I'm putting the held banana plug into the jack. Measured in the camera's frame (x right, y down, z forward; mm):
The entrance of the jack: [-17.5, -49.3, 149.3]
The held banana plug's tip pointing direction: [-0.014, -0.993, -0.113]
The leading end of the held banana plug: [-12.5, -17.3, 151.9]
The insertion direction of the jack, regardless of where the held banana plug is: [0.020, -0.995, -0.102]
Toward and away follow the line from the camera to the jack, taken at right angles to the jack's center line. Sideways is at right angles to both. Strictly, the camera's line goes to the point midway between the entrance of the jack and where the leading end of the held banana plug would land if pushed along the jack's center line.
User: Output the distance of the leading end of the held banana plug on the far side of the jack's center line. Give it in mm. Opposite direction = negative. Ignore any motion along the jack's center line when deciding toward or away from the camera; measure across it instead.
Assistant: -1
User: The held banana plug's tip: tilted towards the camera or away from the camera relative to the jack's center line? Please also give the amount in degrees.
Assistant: 0°
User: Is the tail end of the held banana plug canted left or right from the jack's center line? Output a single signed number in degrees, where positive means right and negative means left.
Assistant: 2
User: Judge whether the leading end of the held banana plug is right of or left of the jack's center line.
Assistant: right
